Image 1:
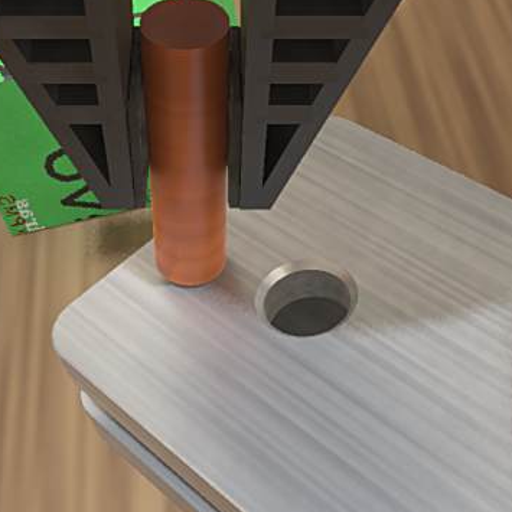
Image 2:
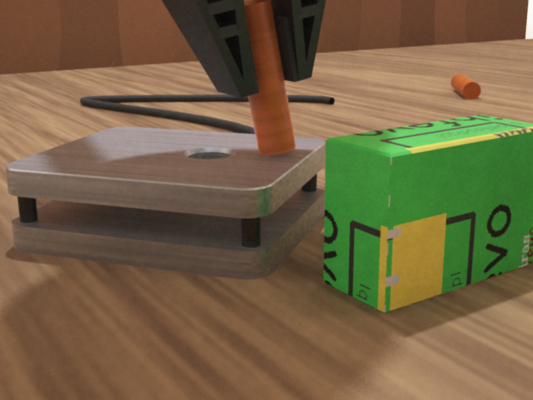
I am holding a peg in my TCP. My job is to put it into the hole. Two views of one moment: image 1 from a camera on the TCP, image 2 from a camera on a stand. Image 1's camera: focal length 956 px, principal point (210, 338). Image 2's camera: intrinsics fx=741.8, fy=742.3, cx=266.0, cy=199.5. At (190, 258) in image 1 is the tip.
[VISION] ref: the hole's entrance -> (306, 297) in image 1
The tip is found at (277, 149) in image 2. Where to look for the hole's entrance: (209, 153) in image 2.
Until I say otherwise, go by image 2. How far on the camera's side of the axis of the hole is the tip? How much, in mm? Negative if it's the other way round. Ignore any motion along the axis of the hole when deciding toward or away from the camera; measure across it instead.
1.2
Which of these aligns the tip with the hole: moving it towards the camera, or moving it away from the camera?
away
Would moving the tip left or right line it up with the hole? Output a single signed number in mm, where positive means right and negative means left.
-20.1
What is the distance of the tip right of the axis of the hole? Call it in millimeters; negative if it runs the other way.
20.1
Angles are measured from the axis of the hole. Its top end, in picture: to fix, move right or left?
right
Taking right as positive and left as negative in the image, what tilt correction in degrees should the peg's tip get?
-10°
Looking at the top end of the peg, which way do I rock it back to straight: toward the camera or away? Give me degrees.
Away from the camera, 4°
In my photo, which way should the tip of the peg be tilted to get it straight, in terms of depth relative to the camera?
Toward the camera
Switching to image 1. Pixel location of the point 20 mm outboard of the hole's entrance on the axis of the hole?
(290, 200)
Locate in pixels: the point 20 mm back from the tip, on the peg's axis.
(188, 162)
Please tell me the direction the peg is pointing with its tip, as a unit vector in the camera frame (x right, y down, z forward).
[0.00, 0.61, 0.79]
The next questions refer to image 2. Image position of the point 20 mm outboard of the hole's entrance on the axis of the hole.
(207, 85)
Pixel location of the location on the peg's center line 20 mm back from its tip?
(265, 83)
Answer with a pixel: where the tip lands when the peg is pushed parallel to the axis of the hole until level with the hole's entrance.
(277, 152)
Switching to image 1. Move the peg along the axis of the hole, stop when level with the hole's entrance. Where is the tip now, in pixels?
(191, 263)
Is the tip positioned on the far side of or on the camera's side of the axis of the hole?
far side
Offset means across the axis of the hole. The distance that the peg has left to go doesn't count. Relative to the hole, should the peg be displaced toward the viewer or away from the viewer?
Toward the viewer
